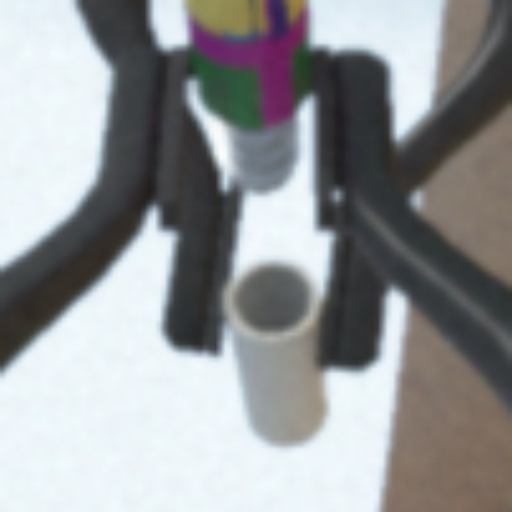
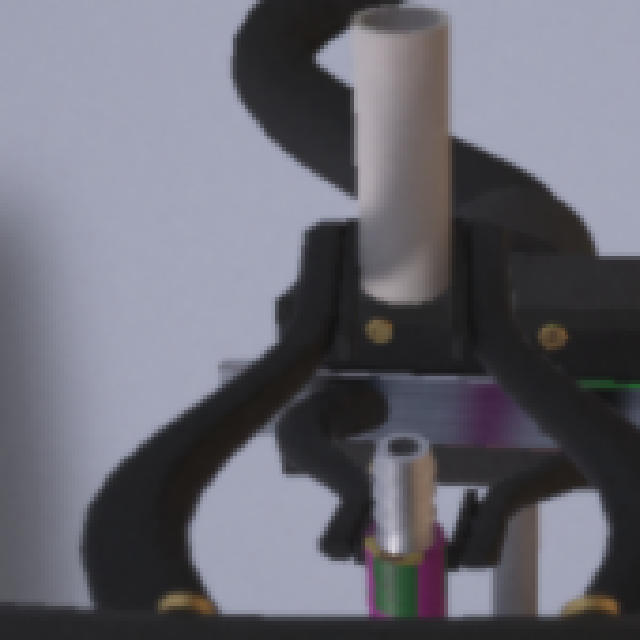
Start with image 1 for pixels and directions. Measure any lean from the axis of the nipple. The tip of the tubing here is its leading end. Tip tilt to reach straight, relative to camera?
2.2° away from the camera.

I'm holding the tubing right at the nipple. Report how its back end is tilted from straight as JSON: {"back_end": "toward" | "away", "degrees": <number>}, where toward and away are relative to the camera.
{"back_end": "away", "degrees": 2.2}

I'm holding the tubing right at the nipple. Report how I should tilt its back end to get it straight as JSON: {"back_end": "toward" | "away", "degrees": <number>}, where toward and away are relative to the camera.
{"back_end": "toward", "degrees": 2.2}

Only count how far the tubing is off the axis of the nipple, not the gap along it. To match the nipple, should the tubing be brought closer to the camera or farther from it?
Farther
